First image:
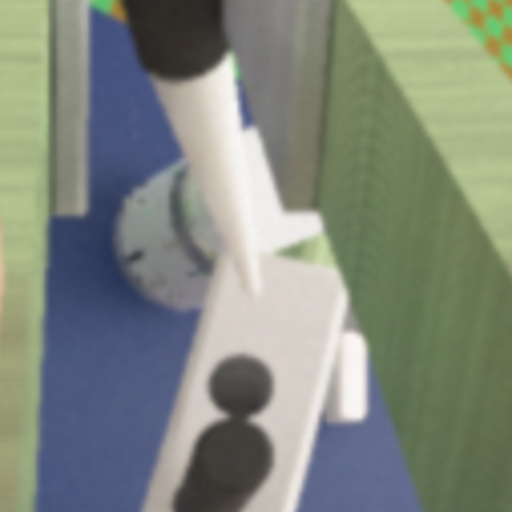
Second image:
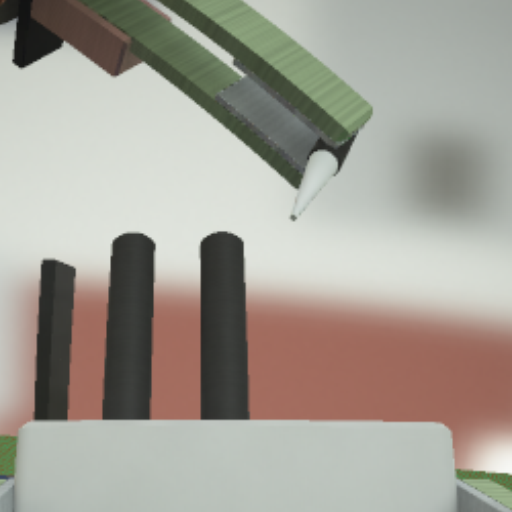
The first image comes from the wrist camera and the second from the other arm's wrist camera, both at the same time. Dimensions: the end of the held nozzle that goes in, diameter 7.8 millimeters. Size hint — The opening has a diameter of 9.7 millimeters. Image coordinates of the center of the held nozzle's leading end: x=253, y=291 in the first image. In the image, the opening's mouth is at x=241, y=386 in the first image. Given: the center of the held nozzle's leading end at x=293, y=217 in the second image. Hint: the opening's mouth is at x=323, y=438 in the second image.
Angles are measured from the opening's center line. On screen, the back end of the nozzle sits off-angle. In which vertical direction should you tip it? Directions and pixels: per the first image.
Down
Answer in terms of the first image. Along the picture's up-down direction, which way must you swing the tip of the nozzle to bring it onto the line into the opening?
Upward
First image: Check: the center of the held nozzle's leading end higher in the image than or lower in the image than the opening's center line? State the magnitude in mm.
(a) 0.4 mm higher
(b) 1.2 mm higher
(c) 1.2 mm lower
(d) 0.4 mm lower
c
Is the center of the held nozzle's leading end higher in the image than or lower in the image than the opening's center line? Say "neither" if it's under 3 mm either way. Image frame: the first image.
neither
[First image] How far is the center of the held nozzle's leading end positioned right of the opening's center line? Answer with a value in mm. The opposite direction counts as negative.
-3.5
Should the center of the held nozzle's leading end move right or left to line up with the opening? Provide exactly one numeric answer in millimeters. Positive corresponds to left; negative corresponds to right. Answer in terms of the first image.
-3.5
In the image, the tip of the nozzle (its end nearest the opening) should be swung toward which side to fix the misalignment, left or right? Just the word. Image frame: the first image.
left
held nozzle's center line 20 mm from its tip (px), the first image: x=214, y=149
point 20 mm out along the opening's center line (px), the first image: x=255, y=351
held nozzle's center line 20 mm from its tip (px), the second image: x=313, y=181
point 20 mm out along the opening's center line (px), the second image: x=317, y=339
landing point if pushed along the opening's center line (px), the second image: x=308, y=442
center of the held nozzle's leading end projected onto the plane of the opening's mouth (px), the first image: x=217, y=395
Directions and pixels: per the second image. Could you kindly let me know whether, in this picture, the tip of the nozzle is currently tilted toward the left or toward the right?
The tip is tilted toward the left.
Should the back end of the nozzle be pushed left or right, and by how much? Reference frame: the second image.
Left, 16°
